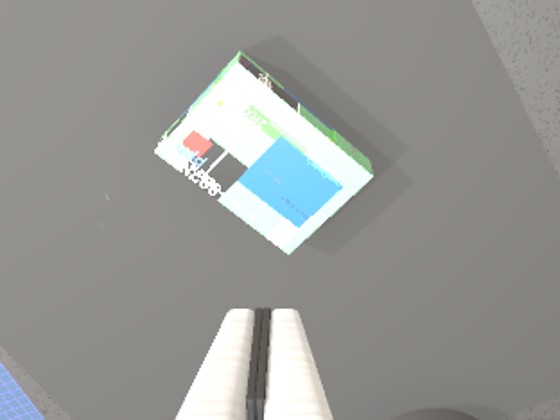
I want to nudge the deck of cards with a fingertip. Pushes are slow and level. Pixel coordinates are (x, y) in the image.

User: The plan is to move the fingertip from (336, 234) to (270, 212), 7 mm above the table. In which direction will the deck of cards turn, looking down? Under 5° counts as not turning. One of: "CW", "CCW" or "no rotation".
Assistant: CW
